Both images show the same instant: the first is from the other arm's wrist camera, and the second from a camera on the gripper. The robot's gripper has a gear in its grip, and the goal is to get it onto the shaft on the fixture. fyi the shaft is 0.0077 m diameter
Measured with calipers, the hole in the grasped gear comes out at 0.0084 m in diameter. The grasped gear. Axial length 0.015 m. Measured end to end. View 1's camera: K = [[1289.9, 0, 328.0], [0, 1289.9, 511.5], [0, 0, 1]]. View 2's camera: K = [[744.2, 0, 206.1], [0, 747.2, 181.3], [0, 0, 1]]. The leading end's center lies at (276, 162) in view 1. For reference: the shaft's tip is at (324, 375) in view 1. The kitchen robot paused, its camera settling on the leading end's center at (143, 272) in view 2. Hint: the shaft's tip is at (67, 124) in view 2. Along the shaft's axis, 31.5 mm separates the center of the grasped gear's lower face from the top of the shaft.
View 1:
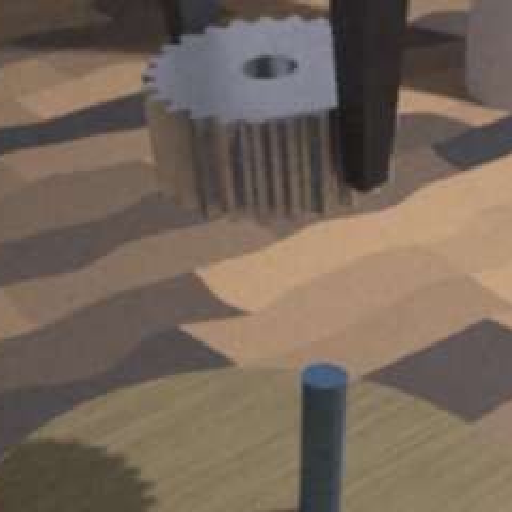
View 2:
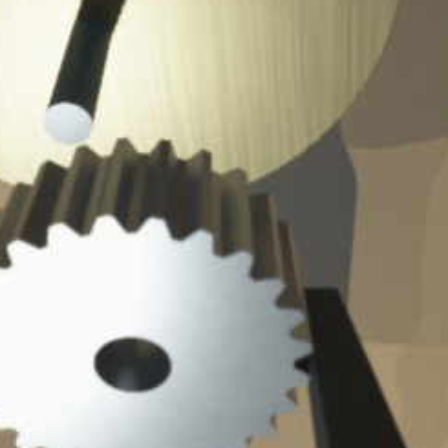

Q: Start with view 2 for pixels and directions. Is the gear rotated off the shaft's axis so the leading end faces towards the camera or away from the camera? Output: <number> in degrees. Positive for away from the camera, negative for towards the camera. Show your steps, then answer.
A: Leading end at (143, 272)
10 mm back along its center line: (136, 330)
If it were straight, that would be at (137, 337)
The difference has a component of 6.3 px towards the camera
At about 5.97 px/mm, that's 6.3 / 5.97 = 1.1 mm
Its back end leans asin(1.1 / 10) = 6° that way, so its leading end points away from the camera
=> +6
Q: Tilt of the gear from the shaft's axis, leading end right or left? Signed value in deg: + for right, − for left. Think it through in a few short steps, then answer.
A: Leading end at (143, 272)
10 mm back along its center line: (136, 330)
If it were straight, that would be at (137, 337)
The difference has a component of 2.7 px left
At about 9.01 px/mm, that's 2.7 / 9.01 = 0.3 mm
Its back end leans asin(0.3 / 10) = 2° that way, so its leading end points right
=> +2
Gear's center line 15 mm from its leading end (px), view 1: (269, 68)
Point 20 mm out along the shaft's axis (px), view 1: (329, 264)
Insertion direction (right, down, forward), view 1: [-0.04, 0.78, 0.62]
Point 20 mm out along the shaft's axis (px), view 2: (45, 209)
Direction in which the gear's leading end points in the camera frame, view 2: [0.01, -0.53, 0.85]
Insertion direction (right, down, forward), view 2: [0.00, -0.62, 0.78]
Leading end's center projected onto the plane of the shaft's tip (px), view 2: (157, 125)
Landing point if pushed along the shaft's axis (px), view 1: (274, 339)
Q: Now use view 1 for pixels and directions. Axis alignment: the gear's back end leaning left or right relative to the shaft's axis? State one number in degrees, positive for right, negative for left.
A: -5
